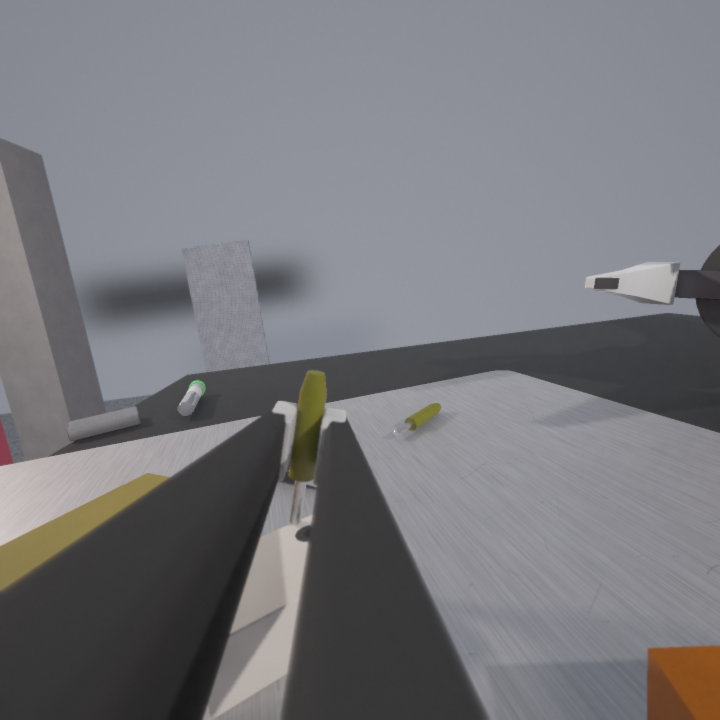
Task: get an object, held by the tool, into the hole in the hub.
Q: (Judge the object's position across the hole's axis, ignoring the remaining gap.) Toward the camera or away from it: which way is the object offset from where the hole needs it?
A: Away
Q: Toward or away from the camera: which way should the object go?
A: Toward the camera
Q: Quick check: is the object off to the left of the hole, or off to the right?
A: It's off to the left.
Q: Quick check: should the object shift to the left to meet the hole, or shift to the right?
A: It should shift to the right.
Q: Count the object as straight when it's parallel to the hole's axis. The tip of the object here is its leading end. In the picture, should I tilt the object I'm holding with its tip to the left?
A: No
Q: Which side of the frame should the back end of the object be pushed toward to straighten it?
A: Left
